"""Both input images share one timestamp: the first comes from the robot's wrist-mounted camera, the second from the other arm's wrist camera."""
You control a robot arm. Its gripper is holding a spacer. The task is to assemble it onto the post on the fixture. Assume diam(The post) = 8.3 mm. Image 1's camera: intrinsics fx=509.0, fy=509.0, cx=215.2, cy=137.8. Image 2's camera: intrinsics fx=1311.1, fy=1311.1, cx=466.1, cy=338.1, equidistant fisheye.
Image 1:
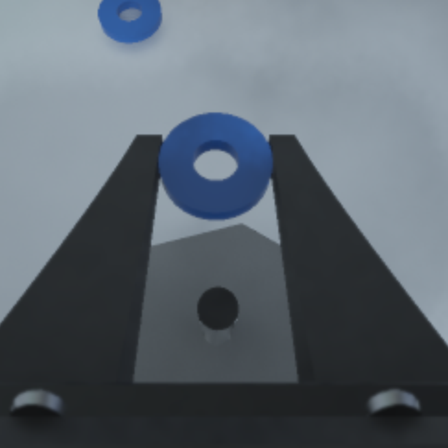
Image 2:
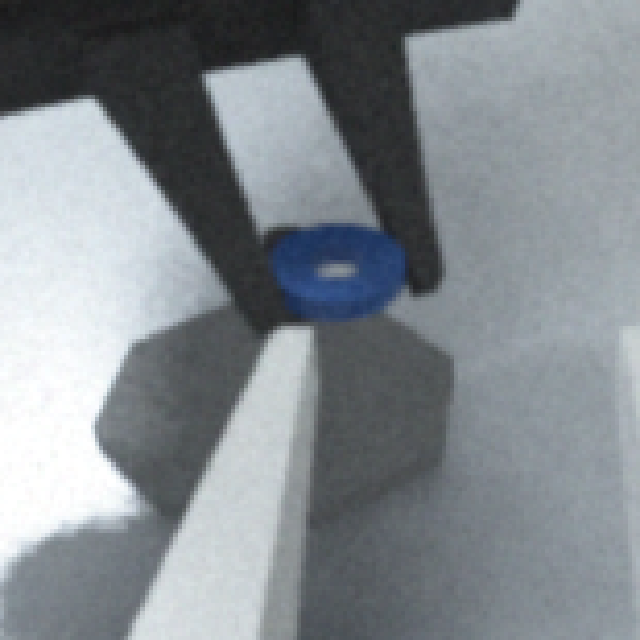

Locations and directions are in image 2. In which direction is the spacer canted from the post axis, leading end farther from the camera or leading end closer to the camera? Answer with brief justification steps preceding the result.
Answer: If it were straight, the spacer would be seen about 59° from end-on
It's seen about 53° from end-on
Its tail end leans 59 - 53 = 6° closer to the camera, so its leading end points farther from the camera
Answer: Farther

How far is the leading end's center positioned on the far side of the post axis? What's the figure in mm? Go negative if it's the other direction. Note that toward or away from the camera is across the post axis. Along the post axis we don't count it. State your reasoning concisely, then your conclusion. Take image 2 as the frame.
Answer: Leading end at (337, 280), post at (284, 235)
Gap along the axis ≈ 4.8 mm
Pushed straight on, it lands at (338, 303)
Its miss has a component of 72.1 px closer to the camera
Scale that way ≈ 2.73 px/mm
Offset = 72.1 / 2.73 = 26.4 mm
Answer: -26.4

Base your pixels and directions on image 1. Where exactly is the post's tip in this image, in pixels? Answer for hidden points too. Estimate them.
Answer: (217, 308)

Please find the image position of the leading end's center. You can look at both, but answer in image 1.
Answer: (215, 169)

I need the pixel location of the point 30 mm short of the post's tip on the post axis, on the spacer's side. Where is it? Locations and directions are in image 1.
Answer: (218, 280)

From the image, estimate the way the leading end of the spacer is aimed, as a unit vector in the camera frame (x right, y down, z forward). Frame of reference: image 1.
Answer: [-0.01, 0.52, 0.85]

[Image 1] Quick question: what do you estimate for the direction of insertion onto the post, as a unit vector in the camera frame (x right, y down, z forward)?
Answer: [0.00, 0.44, 0.90]

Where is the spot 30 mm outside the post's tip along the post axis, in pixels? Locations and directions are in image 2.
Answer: (273, 93)

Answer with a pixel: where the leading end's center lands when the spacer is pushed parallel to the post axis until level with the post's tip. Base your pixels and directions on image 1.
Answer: (215, 177)
